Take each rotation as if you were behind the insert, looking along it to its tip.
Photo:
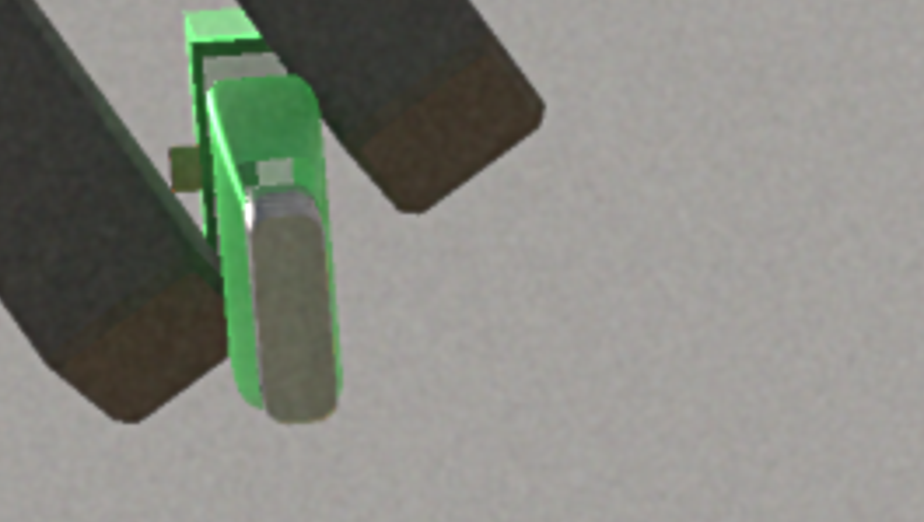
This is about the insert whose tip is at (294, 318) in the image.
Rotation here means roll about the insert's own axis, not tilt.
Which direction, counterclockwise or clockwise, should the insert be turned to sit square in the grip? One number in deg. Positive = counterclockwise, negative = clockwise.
-32
